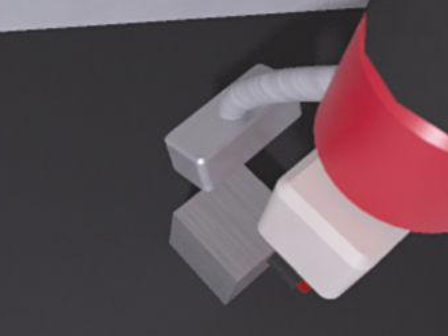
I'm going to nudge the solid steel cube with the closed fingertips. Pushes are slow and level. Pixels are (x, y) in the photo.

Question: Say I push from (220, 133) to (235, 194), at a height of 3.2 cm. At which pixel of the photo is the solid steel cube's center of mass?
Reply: (232, 233)

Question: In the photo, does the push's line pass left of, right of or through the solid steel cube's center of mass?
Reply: Right of it

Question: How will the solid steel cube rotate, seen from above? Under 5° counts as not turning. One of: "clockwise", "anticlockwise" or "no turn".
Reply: clockwise
